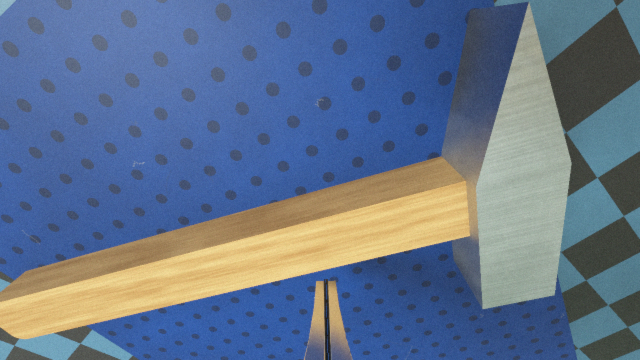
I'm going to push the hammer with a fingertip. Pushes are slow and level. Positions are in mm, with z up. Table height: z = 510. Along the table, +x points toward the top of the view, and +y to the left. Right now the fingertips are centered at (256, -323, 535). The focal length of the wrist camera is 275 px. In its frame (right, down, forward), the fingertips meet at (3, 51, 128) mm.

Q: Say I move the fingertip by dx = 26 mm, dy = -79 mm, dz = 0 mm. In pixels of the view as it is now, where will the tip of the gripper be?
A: (513, 245)

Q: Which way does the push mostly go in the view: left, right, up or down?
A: right

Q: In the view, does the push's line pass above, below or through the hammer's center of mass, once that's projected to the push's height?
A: Below it

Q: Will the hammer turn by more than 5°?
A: Yes.

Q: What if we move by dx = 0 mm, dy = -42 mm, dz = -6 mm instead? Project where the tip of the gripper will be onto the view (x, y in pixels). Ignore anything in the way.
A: (411, 278)

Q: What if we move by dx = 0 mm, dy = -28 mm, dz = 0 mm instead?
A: (386, 289)

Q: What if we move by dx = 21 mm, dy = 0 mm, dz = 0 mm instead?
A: (326, 256)

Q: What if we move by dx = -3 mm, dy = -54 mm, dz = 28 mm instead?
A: (470, 355)

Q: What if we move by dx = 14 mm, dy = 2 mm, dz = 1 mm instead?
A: (322, 268)

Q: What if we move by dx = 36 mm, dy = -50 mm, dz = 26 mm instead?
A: (485, 278)
